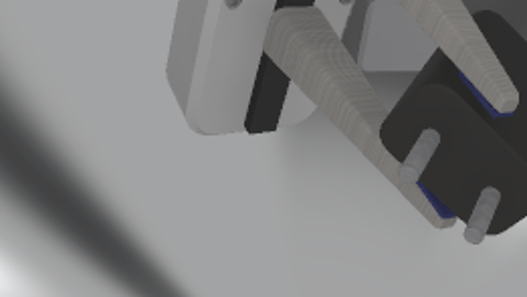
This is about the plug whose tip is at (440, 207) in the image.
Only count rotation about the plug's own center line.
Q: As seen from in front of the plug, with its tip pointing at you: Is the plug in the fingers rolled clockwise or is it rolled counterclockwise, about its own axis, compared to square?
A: Clockwise
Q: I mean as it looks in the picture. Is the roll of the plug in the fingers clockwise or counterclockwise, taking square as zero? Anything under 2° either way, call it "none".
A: Clockwise
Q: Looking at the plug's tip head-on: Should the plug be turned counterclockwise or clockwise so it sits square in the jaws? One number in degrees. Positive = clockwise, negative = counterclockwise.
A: -21
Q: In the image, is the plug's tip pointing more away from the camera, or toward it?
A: Toward
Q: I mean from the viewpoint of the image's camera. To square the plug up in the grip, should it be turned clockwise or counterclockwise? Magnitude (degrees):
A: 21° counterclockwise
